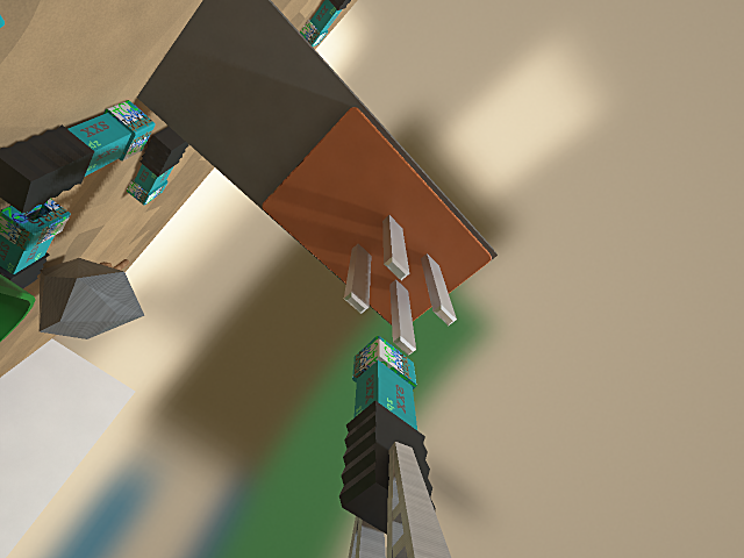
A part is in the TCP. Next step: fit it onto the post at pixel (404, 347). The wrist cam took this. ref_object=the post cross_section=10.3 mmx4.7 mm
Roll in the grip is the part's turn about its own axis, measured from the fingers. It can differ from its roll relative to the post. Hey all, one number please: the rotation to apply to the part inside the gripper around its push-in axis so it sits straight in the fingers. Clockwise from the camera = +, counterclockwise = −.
-16.5°

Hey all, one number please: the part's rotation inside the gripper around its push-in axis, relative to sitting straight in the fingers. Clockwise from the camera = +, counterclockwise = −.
16.5°

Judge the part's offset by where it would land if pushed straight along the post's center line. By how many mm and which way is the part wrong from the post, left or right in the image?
9.2 mm left

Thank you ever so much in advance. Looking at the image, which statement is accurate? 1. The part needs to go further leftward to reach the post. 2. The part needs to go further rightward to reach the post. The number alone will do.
2

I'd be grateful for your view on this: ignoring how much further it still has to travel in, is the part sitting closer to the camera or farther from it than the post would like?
closer

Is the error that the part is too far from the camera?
No

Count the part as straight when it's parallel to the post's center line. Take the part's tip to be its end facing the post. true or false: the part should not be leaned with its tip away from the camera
true

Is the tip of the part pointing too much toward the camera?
No

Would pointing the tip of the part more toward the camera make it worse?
No

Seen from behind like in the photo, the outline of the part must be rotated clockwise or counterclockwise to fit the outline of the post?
clockwise

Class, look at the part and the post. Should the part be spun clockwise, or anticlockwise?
clockwise
